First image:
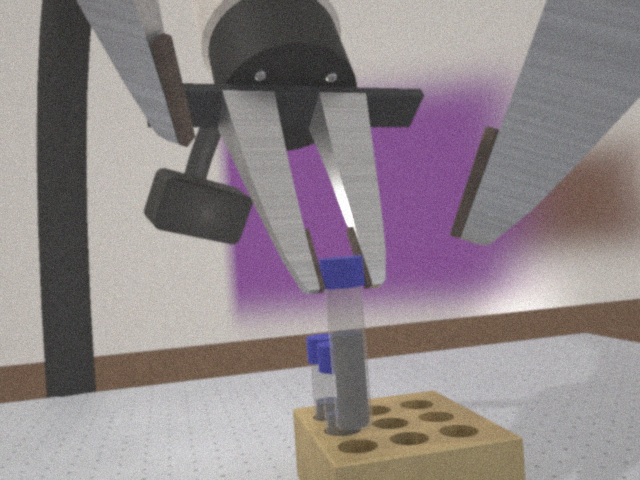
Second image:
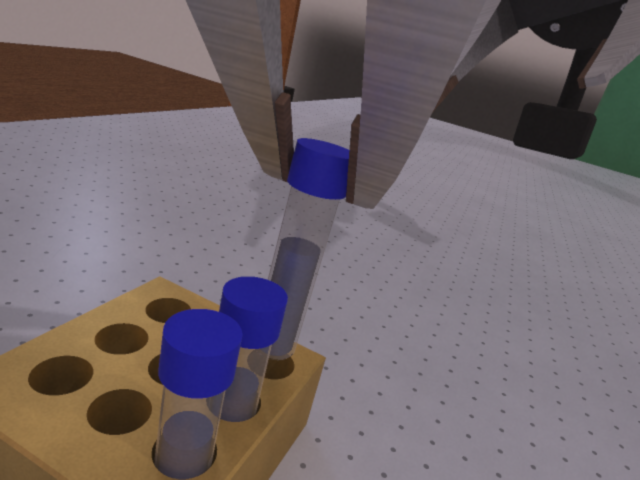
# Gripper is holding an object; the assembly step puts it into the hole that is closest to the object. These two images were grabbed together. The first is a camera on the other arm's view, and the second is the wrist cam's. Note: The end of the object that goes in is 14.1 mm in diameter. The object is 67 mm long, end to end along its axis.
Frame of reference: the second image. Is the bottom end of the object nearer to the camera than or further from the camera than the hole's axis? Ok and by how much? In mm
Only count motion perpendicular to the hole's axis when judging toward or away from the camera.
nearer, 2 mm
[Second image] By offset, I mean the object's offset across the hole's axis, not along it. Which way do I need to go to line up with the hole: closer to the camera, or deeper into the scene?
Deeper into the scene.
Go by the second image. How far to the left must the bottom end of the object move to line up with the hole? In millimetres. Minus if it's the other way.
0
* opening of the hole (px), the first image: x=357, y=446
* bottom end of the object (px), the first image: x=354, y=425
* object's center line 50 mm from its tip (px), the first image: x=344, y=299
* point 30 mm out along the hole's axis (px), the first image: x=352, y=369
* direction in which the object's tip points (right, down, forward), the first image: [0.09, 1.00, 0.04]
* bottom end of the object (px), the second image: x=273, y=347
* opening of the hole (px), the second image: x=271, y=362
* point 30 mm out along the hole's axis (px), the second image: x=289, y=285
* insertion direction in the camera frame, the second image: [-0.23, 0.89, 0.40]
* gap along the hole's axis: 7 mm
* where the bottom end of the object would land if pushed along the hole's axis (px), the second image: x=269, y=365
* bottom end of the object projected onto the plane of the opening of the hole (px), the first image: x=356, y=444
